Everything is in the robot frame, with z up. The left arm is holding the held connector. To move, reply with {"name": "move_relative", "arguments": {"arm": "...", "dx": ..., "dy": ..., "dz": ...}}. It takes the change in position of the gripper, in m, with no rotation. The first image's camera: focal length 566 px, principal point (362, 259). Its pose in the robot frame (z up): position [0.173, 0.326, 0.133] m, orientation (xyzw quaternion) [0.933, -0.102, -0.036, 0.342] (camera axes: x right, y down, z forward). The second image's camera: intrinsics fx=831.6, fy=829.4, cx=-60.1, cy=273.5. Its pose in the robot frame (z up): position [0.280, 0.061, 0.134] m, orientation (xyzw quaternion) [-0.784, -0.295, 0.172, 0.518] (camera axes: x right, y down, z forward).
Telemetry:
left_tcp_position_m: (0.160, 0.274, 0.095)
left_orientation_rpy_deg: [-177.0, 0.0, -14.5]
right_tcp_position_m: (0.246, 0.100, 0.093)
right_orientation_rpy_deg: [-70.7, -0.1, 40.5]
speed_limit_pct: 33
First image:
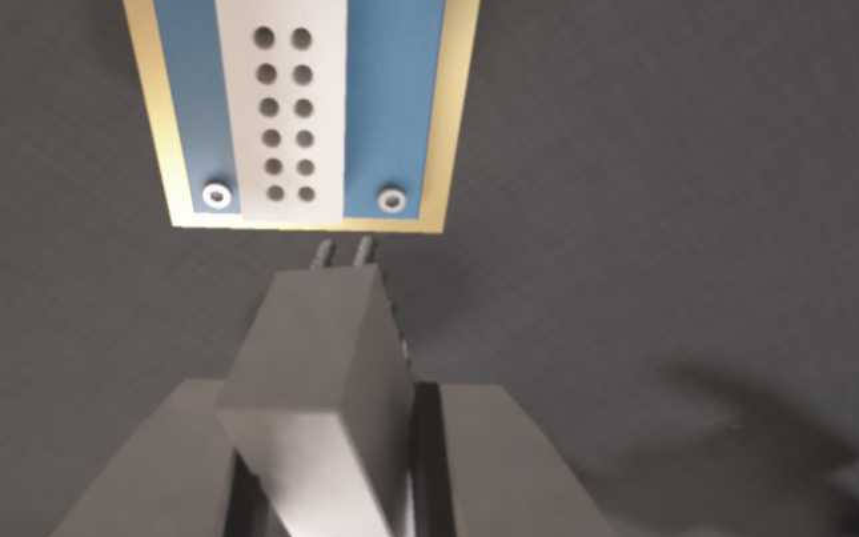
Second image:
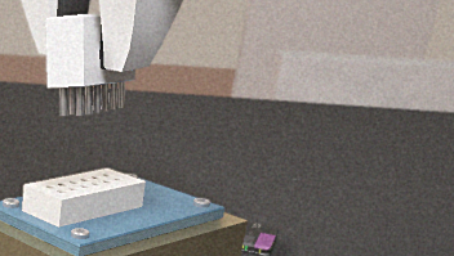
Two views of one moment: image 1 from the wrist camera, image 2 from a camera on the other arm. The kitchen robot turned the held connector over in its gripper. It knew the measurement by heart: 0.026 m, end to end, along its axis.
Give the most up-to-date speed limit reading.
33%
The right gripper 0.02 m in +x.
{"name": "move_relative", "arguments": {"arm": "right", "dx": 0.020, "dy": 0.000, "dz": 0.000}}
